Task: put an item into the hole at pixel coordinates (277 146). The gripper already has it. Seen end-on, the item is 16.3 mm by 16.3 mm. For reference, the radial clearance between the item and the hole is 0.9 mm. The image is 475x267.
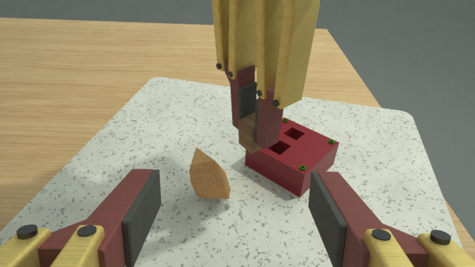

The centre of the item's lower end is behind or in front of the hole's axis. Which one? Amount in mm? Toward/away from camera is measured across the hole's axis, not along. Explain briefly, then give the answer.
Leading end at (253, 144), hole at (277, 146)
Gap along the axis ≈ 24.3 mm
Pushed straight in, it lands at (251, 167)
Its miss has a component of 24.4 px toward the viewer
Scale that way ≈ 0.72 px/mm
Offset = 24.4 / 0.72 = 33.9 mm
Answer: 33.9 mm in front

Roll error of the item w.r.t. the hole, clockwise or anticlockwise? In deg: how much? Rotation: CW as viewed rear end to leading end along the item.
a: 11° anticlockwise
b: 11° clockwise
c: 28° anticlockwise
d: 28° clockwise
b

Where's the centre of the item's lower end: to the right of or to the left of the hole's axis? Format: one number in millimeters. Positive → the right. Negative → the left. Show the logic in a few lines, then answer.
Leading end at (253, 144), hole at (277, 146)
Gap along the axis ≈ 24.3 mm
Pushed straight in, it lands at (251, 167)
Its miss has a component of 23.8 px to the left
Scale that way ≈ 1.14 px/mm
Offset = 23.8 / 1.14 = 20.9 mm
Answer: -20.9

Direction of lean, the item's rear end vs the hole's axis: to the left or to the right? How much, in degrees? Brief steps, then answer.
Leading end at (253, 144)
20 mm back along its center line: (253, 124)
If it were straight, that would be at (254, 124)
The difference has a component of 1.0 px to the left
At about 1.31 px/mm, that's 1.0 / 1.31 = 0.8 mm
Its rear end leans asin(0.8 / 20) = 2° that way, so its leading end points to the right
Answer: 2° left

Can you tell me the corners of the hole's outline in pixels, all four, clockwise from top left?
(263, 146), (275, 137), (291, 146), (279, 155)

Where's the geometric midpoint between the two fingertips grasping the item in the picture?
(254, 132)

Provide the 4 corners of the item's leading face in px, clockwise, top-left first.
(239, 143), (254, 136), (266, 145), (251, 153)

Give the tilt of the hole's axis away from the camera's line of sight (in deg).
53

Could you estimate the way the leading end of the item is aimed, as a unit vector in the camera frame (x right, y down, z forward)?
[0.01, 0.78, 0.63]
